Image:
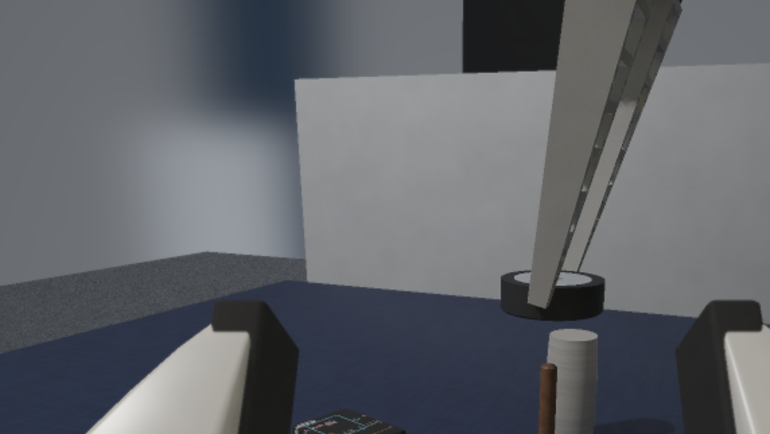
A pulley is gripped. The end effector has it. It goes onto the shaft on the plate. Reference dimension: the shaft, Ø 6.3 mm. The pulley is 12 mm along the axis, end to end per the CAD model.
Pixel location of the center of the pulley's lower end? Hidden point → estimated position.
(551, 309)
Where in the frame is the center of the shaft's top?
(549, 365)
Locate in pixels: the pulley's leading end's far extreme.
(551, 299)
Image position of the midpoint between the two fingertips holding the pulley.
(552, 292)
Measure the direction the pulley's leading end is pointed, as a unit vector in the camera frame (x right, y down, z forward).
[-0.01, 0.96, 0.28]
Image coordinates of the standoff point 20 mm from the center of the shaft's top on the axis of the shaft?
(551, 313)
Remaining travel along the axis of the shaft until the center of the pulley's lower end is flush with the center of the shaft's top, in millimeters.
21.5 mm
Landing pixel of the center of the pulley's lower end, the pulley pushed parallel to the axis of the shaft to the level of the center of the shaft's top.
(549, 365)
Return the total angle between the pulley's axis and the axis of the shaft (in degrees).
0 degrees
